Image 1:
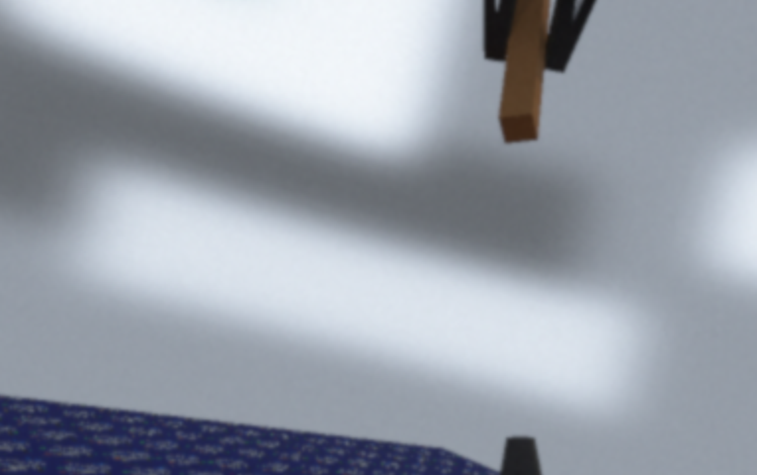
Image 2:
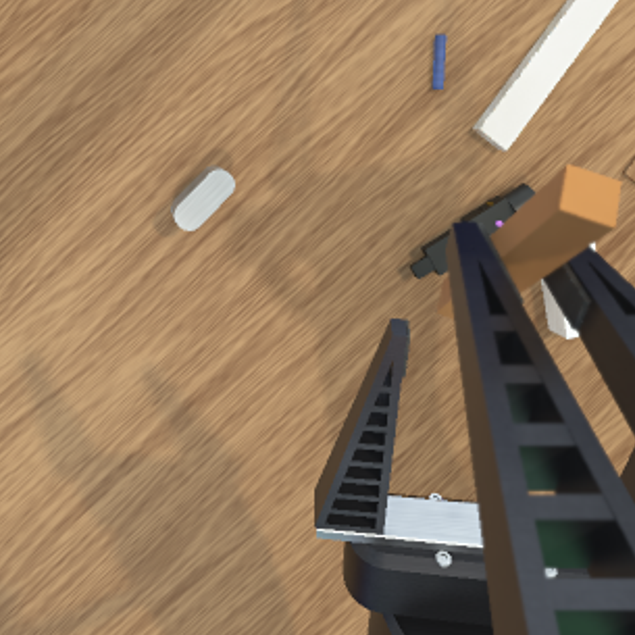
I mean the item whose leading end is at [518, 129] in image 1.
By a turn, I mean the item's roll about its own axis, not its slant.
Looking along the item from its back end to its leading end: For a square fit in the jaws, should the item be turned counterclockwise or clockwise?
counterclockwise
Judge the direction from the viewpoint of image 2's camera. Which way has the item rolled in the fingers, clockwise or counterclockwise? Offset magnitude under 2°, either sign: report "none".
clockwise
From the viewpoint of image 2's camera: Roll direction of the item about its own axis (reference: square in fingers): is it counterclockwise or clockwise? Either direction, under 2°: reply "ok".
clockwise
